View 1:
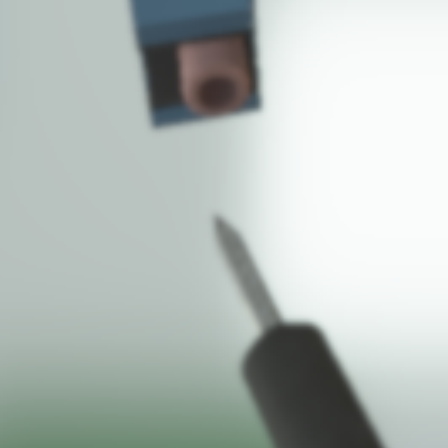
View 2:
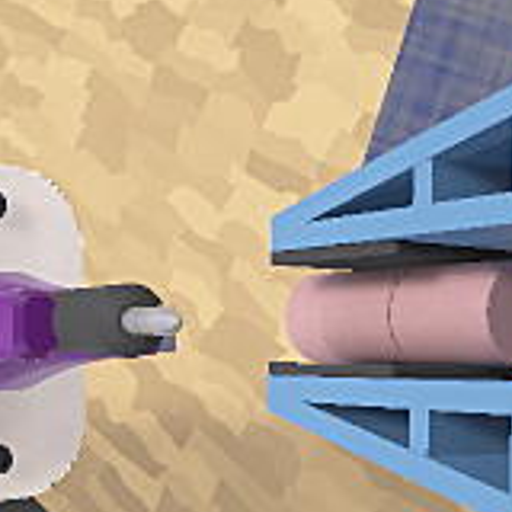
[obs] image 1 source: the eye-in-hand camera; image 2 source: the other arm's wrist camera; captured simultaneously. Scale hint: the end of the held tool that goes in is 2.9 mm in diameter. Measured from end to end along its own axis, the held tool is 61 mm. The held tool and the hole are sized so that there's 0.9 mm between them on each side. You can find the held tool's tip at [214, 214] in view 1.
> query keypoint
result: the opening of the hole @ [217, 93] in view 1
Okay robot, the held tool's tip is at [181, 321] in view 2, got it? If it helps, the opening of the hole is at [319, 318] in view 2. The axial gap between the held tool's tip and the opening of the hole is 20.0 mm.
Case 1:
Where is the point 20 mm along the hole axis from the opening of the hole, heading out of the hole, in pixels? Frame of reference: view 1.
[232, 211]

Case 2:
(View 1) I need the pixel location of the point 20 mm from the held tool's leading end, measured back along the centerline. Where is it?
[283, 354]

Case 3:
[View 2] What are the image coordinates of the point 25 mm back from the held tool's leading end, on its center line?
[120, 320]

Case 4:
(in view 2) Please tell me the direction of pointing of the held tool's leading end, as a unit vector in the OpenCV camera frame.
[0.41, 0.01, -0.91]

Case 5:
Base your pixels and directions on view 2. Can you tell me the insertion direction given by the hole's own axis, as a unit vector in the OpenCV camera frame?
[0.61, -0.01, -0.79]

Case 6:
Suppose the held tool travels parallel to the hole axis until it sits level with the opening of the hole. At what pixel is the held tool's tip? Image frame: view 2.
[301, 317]

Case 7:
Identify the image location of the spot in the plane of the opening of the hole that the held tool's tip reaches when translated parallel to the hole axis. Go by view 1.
[201, 95]

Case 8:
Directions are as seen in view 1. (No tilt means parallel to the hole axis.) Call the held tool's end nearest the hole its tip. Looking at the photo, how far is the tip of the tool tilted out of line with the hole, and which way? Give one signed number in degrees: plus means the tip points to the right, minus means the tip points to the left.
-13.6°

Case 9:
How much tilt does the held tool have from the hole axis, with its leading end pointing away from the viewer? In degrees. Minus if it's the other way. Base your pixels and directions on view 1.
-1.1
